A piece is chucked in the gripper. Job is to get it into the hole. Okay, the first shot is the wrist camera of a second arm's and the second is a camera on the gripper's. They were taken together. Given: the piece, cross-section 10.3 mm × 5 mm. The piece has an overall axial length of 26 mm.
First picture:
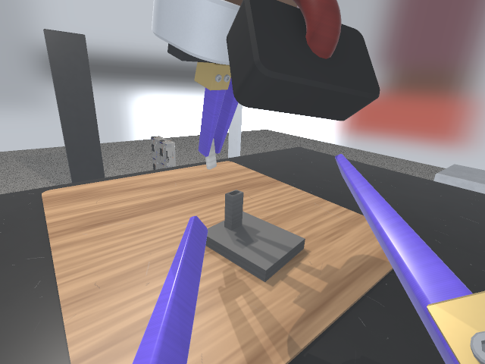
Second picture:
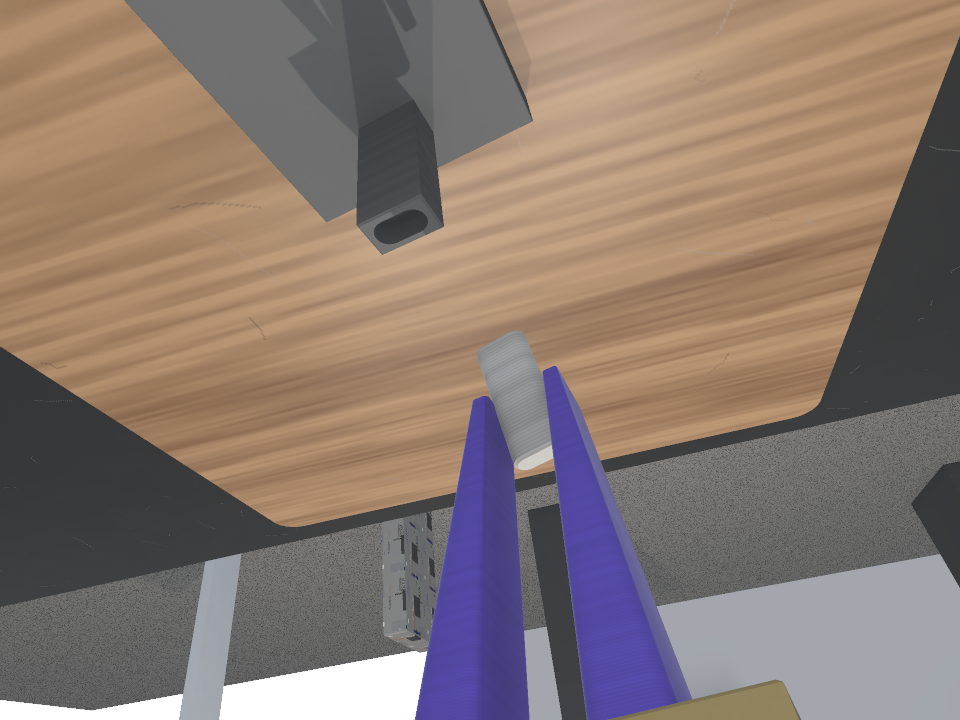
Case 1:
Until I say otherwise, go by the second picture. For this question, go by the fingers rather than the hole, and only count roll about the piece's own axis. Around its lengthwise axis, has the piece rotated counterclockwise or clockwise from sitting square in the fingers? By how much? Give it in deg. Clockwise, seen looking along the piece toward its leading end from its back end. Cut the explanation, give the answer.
0°
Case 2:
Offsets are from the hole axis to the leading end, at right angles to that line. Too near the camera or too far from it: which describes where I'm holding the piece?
Too far from it.
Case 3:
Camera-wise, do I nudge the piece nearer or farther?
nearer
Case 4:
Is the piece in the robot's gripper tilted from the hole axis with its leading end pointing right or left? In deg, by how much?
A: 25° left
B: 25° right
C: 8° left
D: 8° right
C
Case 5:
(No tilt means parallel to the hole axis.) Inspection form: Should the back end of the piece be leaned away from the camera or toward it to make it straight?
The back end should be leaned 4° away from the camera.
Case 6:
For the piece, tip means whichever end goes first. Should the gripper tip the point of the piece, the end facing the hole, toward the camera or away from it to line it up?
Toward the camera
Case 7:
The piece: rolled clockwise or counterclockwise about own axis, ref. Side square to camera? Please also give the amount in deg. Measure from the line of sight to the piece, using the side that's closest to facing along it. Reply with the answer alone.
12° counterclockwise
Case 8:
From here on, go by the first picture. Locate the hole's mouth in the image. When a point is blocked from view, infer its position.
(234, 192)
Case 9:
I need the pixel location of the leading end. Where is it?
(211, 167)
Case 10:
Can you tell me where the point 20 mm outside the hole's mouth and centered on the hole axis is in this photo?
(235, 171)
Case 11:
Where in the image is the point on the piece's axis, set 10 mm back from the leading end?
(210, 157)
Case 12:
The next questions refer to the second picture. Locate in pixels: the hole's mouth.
(400, 227)
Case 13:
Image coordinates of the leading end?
(500, 344)
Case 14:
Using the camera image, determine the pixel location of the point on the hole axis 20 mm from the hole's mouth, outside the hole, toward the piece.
(404, 302)
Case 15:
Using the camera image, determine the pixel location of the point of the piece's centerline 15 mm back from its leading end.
(523, 404)
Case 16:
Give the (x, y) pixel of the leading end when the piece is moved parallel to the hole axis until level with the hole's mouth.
(487, 268)
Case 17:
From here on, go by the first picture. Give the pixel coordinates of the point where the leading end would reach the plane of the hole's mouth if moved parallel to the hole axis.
(211, 189)
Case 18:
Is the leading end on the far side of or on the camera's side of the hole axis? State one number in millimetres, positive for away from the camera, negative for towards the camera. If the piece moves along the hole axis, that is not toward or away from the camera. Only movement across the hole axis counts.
6.4
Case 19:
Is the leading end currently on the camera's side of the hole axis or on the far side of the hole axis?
Far side
